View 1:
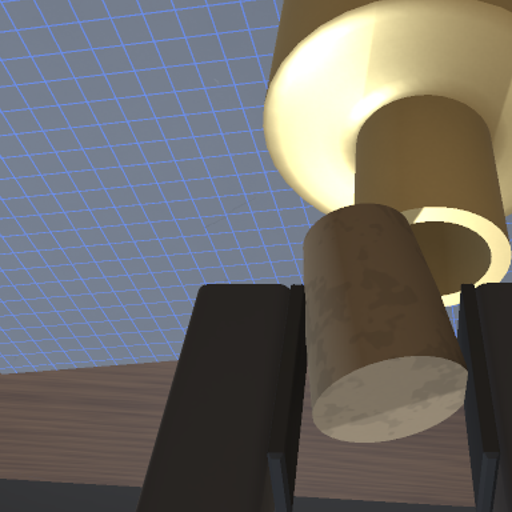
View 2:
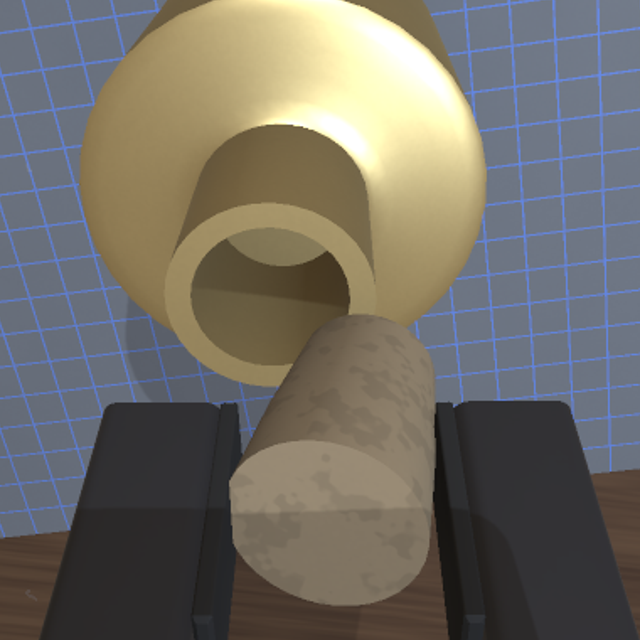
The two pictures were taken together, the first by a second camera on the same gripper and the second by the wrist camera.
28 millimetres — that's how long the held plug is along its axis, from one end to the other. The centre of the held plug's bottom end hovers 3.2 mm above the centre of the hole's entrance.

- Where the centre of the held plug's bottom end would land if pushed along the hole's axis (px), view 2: (366, 358)
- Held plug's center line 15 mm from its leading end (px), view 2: (346, 447)
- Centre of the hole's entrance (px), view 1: (431, 260)
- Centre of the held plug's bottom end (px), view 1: (357, 240)
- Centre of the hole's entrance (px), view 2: (270, 299)
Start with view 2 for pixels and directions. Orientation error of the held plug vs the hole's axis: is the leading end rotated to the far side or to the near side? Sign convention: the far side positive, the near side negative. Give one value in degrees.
0.2
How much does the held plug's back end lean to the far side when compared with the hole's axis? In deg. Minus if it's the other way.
-0.2
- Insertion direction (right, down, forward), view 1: [0.00, -0.64, 0.76]
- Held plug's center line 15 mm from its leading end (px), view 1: (375, 320)
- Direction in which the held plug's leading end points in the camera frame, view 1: [-0.19, -0.64, 0.75]
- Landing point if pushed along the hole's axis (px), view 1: (357, 225)
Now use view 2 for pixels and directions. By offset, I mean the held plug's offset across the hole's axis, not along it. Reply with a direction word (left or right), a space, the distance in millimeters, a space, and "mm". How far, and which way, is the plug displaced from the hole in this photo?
right 12.8 mm
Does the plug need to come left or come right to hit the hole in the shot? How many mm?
Left, 12.8 mm
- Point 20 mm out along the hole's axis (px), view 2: (258, 393)
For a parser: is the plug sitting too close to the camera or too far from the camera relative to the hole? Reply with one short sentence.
It is too far from the camera.
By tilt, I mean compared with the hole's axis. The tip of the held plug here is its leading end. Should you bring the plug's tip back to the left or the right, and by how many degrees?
The left, 11.1°
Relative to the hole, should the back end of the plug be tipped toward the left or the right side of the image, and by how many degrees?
Toward the right side, 11.1 degrees
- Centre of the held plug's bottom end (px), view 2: (367, 372)
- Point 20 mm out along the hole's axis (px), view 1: (439, 366)
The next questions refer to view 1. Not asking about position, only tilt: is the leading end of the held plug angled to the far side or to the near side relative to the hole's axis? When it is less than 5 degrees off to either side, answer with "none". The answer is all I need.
none
